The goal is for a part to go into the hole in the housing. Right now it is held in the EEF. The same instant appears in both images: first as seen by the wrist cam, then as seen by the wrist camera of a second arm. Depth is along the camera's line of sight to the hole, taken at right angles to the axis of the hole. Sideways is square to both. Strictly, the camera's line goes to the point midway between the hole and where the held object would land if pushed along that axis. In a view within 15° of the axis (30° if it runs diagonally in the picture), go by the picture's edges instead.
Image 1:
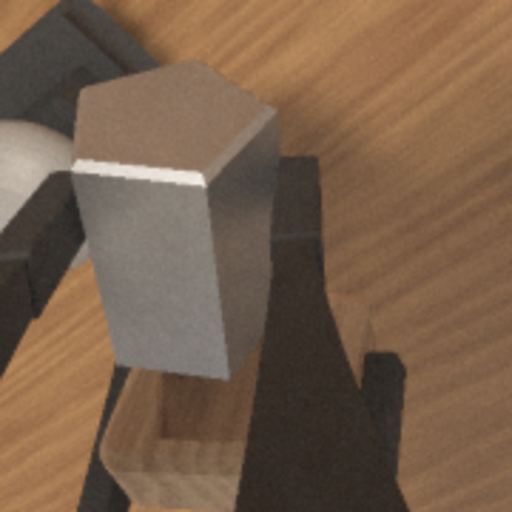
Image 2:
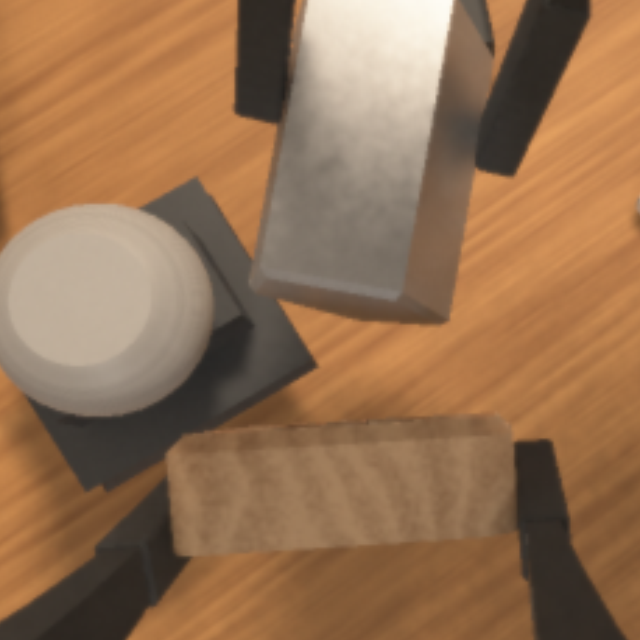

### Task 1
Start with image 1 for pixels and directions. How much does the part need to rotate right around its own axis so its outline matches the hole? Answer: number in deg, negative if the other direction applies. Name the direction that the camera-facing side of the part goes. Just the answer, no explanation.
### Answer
-2
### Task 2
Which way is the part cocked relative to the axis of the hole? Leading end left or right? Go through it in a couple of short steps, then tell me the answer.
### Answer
Leading end at (196, 316)
30 mm back along its center line: (178, 191)
If it were straight, that would be at (133, 200)
The difference has a component of 43.5 px right
At about 6.41 px/mm, that's 43.5 / 6.41 = 6.8 mm
Its rear end leans asin(6.8 / 30) = 13° that way, so its leading end points left
Final answer: Left
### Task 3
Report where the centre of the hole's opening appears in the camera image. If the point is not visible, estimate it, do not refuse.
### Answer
(228, 374)
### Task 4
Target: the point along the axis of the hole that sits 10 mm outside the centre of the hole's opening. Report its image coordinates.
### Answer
(211, 343)
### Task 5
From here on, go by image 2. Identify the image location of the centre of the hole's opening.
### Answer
(352, 422)
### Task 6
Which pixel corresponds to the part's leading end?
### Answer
(343, 304)
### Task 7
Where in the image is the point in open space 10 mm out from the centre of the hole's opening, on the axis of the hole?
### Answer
(348, 357)
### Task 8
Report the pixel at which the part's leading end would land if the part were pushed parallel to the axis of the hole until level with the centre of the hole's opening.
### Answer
(352, 422)
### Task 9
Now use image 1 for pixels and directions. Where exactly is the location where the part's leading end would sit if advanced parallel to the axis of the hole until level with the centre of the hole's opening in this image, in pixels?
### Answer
(228, 374)
